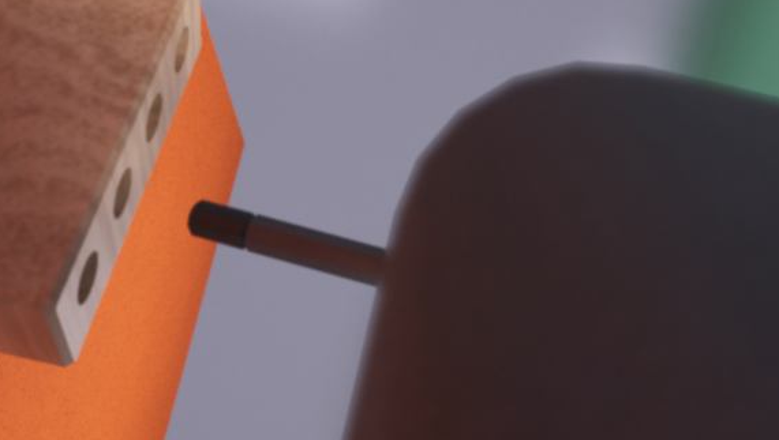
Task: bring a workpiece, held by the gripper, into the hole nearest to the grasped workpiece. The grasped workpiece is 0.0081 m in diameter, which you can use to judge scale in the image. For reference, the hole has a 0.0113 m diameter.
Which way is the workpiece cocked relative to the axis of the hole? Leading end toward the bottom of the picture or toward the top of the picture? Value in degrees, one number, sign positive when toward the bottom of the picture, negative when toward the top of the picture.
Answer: -1.6
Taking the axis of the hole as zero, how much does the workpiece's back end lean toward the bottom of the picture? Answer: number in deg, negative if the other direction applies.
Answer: 1.6
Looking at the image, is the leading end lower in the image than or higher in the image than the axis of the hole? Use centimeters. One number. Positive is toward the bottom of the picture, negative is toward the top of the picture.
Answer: 0.12
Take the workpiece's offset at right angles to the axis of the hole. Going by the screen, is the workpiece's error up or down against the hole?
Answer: The error is down on the screen.
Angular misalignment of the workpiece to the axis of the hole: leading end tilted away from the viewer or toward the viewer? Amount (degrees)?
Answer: 11.6 degrees away
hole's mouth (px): x=122, y=193
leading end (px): x=193, y=216
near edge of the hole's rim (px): x=116, y=191
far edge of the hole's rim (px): x=129, y=195
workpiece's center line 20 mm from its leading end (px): x=283, y=241
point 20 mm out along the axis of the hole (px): x=216, y=216
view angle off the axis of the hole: 76.3 degrees
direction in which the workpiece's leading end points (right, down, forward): [-0.96, -0.26, 0.14]
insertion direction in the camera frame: [-0.97, -0.24, -0.07]
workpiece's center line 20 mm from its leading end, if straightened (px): x=287, y=239
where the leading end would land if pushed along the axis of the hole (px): x=117, y=198
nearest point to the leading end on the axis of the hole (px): x=197, y=211
